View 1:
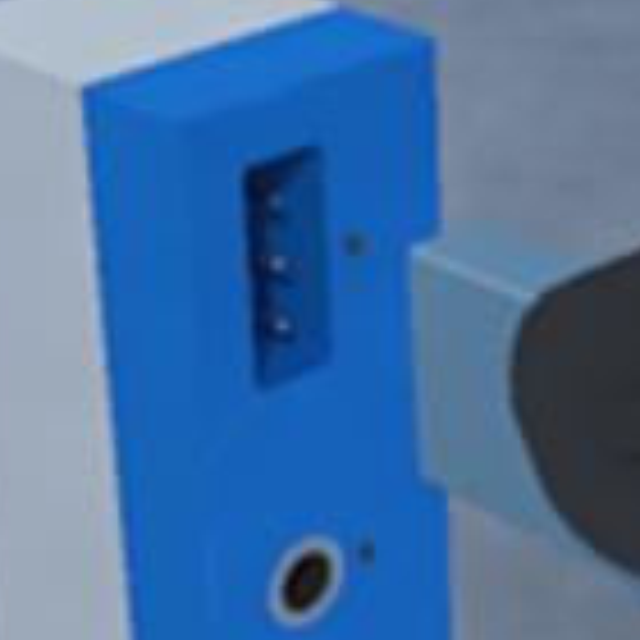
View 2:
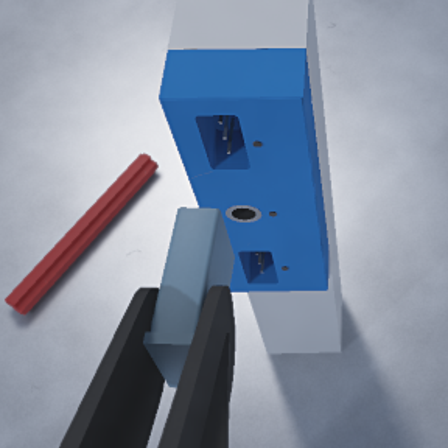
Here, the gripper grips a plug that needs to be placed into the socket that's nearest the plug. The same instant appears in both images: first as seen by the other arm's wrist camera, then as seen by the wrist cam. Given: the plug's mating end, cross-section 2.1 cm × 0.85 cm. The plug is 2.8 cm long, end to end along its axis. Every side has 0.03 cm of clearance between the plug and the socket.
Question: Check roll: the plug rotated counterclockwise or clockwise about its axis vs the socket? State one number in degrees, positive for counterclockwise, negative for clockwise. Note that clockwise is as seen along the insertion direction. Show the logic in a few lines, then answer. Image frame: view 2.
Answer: Across its leading end, its midline runs from [187, 232] to [228, 233]
Matched to the socket, that would run from [187, 232] to [228, 233]
So it's rolled about 0°
=> 0

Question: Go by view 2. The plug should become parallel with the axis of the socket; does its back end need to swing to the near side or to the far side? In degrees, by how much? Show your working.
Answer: Leading end at [207, 233]
20 mm back along its center line: [189, 326]
If it were straight, that would be at [195, 328]
The difference has a component of 0.6 px to the near side
At about 1.94 px/mm, that's 0.6 / 1.94 = 0.3 mm
Its back end leans asin(0.3 / 20) = 1° that way, so its leading end points to the far side
=> 1° to the far side

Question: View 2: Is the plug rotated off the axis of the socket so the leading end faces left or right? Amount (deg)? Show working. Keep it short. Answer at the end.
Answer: Leading end at [207, 233]
20 mm back along its center line: [189, 326]
If it were straight, that would be at [195, 328]
The difference has a component of 6.4 px left
At about 5.39 px/mm, that's 6.4 / 5.39 = 1.2 mm
Its back end leans asin(1.2 / 20) = 3° that way, so its leading end points right
=> 3° right

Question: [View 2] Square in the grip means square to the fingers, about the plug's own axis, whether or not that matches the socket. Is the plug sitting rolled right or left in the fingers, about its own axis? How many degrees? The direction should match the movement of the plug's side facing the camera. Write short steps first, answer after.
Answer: Across its leading end, its midline runs from [187, 232] to [228, 233]
Square in the fingers, that would run from [187, 232] to [228, 233]
So it's rolled about 0°
=> 0°

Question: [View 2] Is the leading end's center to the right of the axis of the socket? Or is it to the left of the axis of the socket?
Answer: left

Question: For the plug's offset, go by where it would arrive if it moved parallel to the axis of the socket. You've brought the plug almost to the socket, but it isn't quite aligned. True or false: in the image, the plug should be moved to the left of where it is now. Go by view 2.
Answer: False
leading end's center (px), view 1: [451, 350]
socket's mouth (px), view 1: [289, 268]
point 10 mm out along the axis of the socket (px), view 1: [365, 301]
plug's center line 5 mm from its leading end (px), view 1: [492, 368]
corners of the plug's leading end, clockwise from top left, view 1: [405, 246], [485, 217], [495, 446], [418, 480]
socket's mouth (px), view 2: [224, 143]
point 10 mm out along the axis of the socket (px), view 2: [219, 182]
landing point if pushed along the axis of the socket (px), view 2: [219, 144]
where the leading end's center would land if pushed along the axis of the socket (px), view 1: [279, 274]
